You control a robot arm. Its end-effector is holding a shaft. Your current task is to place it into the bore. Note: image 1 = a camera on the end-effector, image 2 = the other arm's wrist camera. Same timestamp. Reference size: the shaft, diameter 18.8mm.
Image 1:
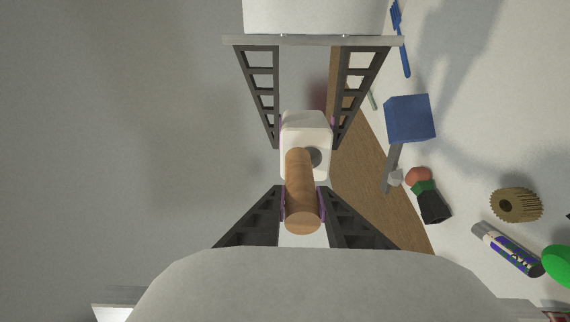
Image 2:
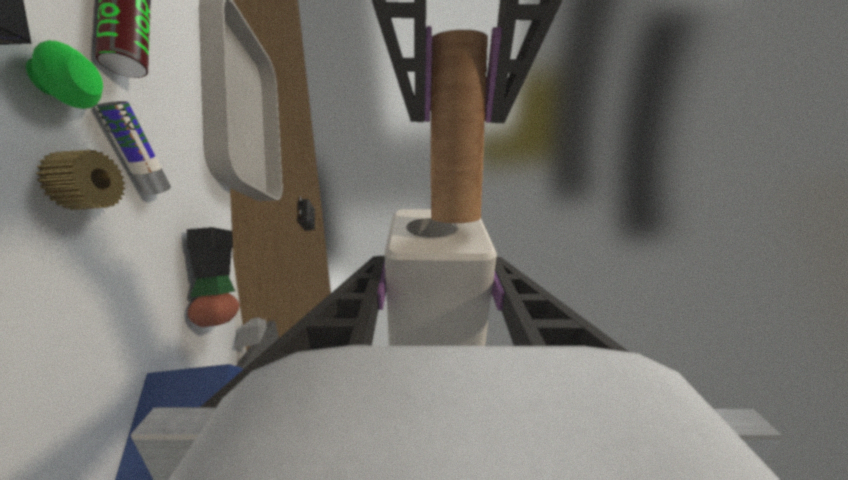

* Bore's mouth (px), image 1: (309, 158)
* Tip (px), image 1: (297, 157)
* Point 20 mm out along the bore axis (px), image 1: (312, 171)
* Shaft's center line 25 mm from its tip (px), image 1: (299, 180)
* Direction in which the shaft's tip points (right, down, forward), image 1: [0.00, -0.58, 0.81]
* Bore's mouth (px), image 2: (429, 227)
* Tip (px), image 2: (455, 217)
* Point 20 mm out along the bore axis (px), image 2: (431, 177)
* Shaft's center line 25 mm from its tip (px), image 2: (456, 148)
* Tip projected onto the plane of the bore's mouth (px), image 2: (454, 230)
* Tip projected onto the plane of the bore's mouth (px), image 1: (297, 154)
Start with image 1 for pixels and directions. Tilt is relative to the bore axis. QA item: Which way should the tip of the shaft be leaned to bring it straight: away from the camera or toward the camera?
The tip should be leaned 8.5° away from the camera.
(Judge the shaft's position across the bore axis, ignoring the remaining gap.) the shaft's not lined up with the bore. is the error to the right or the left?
to the left
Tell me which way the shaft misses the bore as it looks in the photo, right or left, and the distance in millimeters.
Left, 9 millimeters
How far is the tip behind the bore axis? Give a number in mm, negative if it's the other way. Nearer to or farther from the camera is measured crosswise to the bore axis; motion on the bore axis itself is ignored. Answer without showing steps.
-4
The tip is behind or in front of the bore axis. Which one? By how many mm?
4 mm in front
